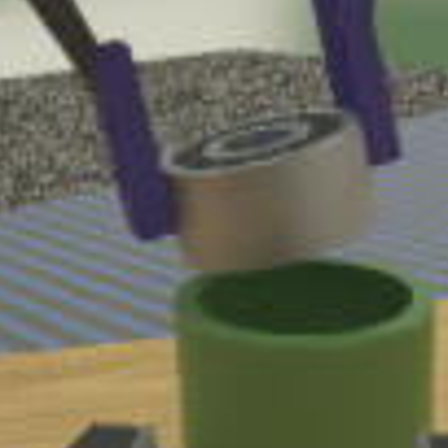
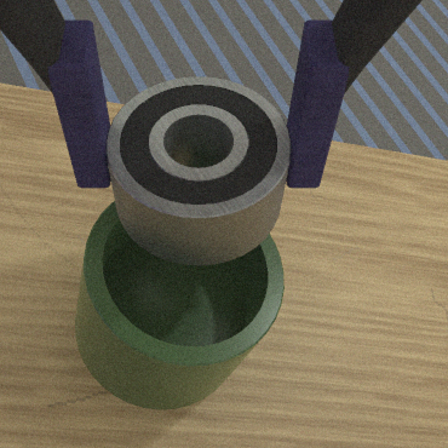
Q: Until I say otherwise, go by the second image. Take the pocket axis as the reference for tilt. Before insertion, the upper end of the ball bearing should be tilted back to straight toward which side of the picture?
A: Right

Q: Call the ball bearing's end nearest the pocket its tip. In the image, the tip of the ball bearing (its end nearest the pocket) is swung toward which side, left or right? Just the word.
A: right

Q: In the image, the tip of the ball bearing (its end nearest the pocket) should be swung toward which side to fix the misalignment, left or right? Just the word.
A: left

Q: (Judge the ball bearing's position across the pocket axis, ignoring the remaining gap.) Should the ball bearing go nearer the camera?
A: Yes

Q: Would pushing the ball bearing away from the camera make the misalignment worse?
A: Yes
